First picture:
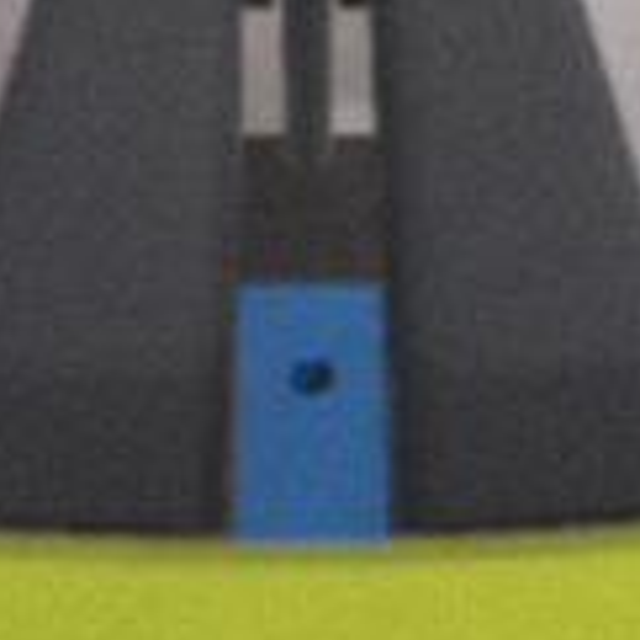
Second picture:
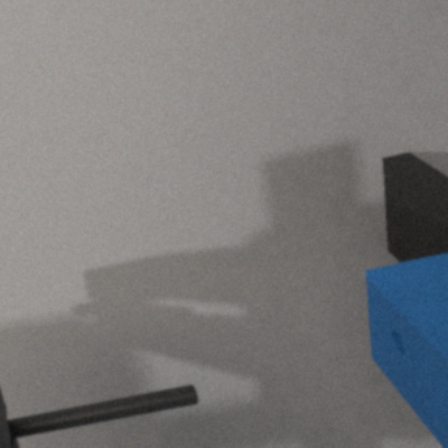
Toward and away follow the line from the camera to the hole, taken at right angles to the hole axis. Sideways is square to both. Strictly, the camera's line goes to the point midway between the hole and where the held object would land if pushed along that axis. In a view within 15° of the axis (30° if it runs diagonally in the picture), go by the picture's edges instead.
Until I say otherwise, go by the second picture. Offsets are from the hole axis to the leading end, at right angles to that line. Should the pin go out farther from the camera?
Yes
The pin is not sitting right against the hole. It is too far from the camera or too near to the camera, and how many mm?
Too near to the camera, by 2.5 mm.
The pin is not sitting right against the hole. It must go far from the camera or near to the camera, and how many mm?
Far from the camera, by 2.5 mm.
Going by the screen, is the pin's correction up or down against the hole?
The correction is up on the screen.
